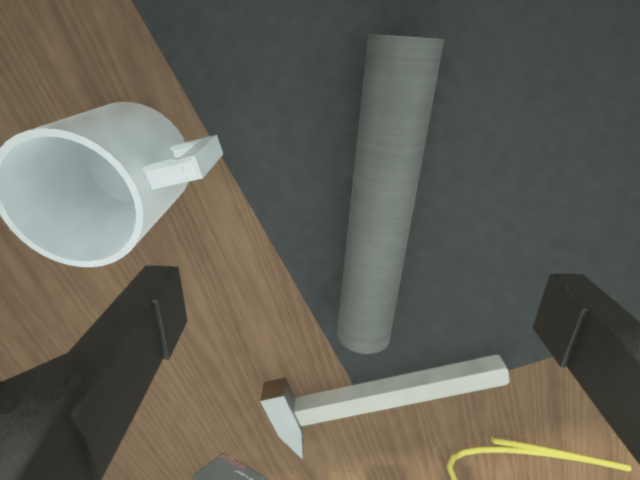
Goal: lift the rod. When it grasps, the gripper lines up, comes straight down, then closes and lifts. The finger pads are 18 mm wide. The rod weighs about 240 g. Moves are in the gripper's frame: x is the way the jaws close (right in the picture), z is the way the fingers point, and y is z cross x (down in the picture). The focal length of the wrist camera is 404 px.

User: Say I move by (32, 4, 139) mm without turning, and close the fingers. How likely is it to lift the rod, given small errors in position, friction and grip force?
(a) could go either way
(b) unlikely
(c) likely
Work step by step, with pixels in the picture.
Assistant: Open fingertips: (314, 164) and (479, 167)
Their height above the table: 34 mm
Way in: clear.
The fingers overlap it by 6 mm from their tips.
They meet a corner or a slope.
That's too steep for friction to hold.
Answer: b

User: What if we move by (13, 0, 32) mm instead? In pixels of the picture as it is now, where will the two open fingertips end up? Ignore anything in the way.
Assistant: (251, 241) and (534, 247)

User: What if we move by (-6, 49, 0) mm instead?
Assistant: (185, 419) and (480, 425)
